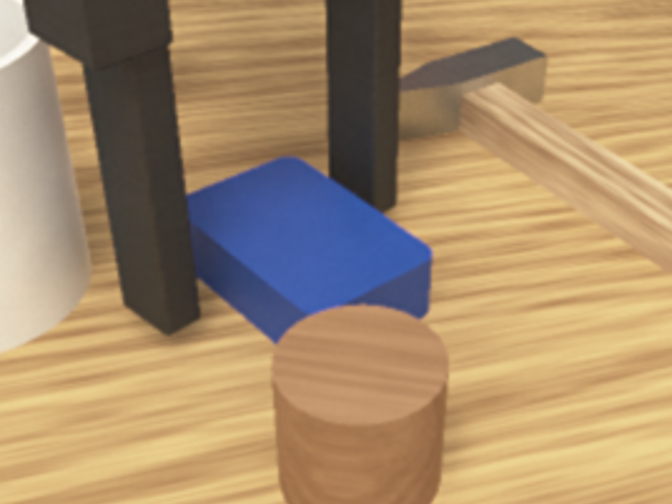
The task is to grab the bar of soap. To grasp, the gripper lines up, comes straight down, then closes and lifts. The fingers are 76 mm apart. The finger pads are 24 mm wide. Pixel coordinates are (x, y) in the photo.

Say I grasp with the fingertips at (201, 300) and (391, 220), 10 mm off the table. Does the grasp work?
Yes
